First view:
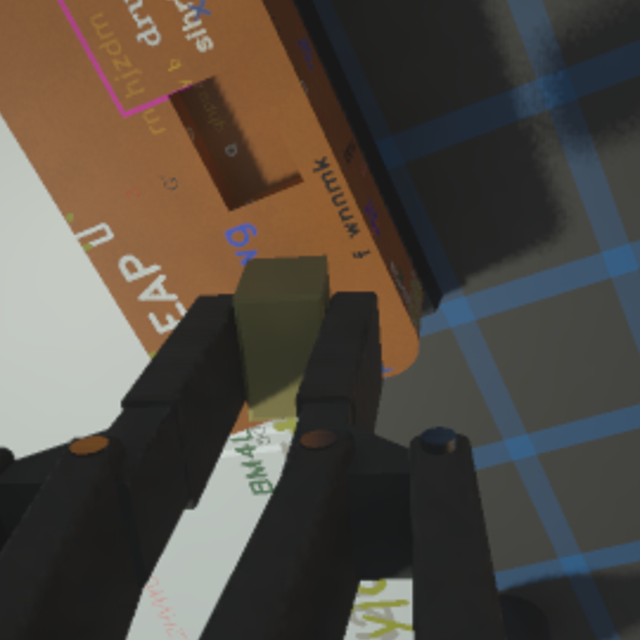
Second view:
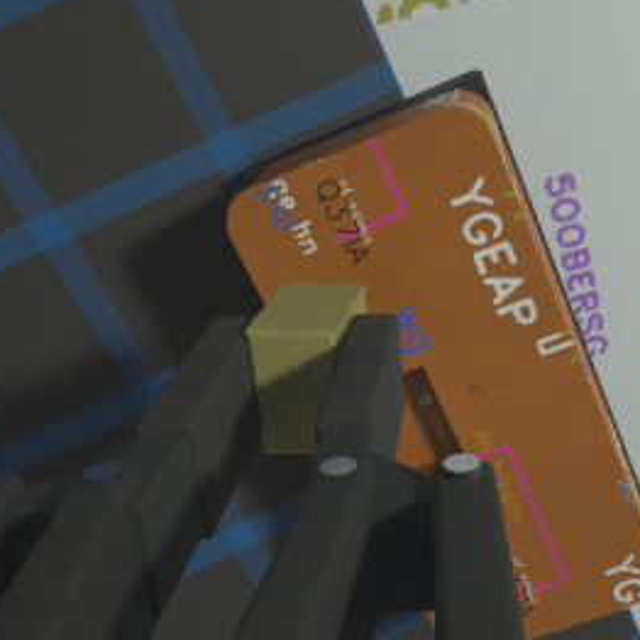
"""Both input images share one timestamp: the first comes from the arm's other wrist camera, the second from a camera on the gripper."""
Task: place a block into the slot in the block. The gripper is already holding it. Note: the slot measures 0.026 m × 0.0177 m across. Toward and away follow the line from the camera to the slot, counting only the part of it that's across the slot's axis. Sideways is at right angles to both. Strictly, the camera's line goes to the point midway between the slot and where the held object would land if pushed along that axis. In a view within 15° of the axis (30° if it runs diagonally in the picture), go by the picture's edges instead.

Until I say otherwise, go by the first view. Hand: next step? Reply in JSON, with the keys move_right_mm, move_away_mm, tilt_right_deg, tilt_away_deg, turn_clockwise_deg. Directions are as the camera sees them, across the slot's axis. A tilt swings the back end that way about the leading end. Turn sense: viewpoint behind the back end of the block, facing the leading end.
{"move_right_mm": -27.0, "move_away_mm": -17.4, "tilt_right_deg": -3, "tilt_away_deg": 5, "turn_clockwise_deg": -20}
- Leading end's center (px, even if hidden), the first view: [293, 312]
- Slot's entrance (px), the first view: [237, 139]
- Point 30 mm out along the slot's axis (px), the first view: [202, 175]
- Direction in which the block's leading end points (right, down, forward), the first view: [-0.14, -0.40, 0.91]
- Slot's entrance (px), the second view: [410, 428]
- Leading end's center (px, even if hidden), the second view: [331, 339]
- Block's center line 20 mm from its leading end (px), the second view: [304, 383]
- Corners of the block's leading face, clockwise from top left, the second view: [290, 285], [361, 286], [370, 391], [303, 390]
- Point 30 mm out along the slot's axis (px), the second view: [398, 493]
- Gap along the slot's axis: 22.1 mm
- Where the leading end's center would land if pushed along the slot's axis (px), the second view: [347, 303]
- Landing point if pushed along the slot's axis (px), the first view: [309, 274]
